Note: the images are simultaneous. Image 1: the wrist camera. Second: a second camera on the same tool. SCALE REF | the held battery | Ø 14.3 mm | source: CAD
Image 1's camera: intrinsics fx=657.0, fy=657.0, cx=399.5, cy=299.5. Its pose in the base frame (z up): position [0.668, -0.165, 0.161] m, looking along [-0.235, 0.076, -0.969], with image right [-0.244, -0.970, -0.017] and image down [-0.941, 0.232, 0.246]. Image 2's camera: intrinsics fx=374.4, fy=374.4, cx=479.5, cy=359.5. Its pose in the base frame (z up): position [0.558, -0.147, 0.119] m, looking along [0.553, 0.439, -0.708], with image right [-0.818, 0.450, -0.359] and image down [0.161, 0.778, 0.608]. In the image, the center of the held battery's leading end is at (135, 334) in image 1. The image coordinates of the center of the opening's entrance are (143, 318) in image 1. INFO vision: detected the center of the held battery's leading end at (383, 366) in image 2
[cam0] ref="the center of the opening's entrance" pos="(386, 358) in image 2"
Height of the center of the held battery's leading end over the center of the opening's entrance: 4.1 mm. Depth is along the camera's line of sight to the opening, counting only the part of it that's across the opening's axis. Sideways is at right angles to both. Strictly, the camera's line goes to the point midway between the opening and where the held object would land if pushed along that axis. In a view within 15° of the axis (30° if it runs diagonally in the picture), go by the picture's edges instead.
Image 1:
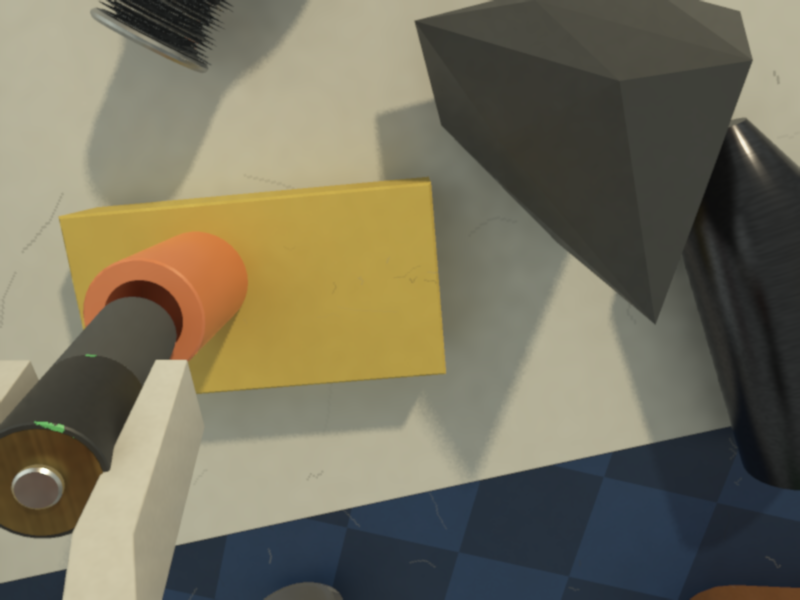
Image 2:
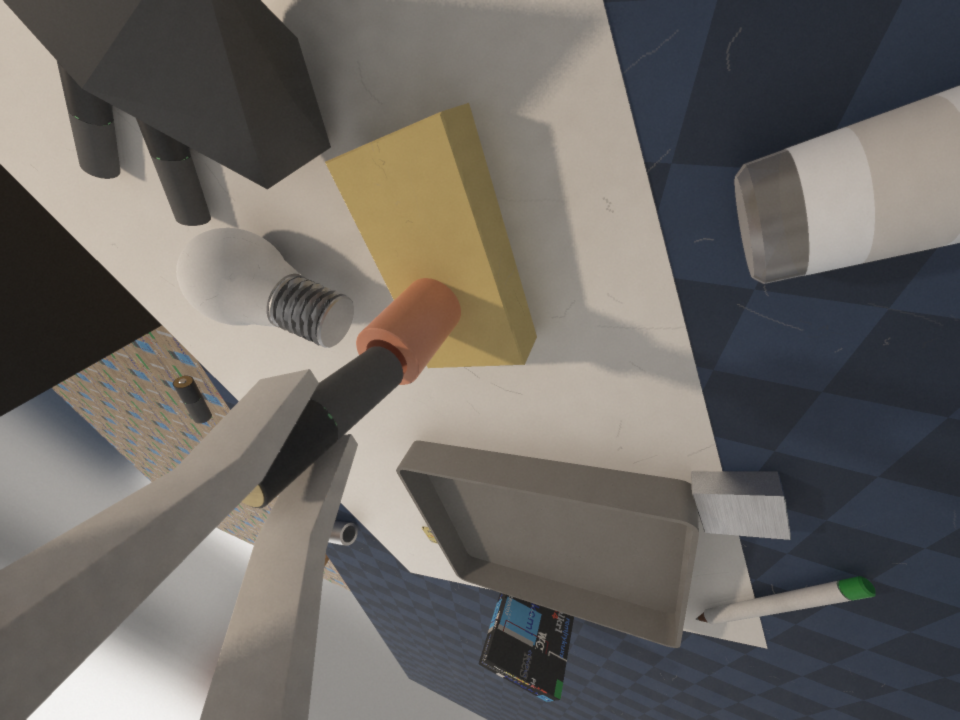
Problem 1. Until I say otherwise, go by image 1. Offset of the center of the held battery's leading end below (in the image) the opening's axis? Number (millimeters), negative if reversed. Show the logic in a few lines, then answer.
Tip at (135, 334), opening at (143, 318)
Gap along the axis ≈ 4.1 mm
Pushed straight in, it lands at (144, 328)
Its miss has a component of 9.3 px toward the bottom of the picture
Scale that way ≈ 5.2 px/mm
Offset = 9.3 / 5.2 = 1.8 mm
=> 1.8
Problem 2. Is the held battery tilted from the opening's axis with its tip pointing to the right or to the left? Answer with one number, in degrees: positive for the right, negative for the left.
-11
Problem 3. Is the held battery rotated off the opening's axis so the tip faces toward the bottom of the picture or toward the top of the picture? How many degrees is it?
up, 2 degrees
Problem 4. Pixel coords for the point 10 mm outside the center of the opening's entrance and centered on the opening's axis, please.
(120, 334)
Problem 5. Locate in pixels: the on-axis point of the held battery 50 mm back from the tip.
(40, 483)
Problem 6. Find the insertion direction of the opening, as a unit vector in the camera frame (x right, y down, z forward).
[0.02, -0.25, 0.97]
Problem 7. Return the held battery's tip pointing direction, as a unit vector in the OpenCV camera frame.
[-0.18, -0.27, 0.95]
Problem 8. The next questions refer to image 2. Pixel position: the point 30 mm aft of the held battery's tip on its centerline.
(312, 423)
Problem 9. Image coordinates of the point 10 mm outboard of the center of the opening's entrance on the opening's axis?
(368, 378)
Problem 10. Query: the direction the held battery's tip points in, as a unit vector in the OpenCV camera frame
[0.37, -0.44, 0.82]
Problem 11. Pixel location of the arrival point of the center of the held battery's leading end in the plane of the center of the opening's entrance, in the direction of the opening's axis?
(391, 358)
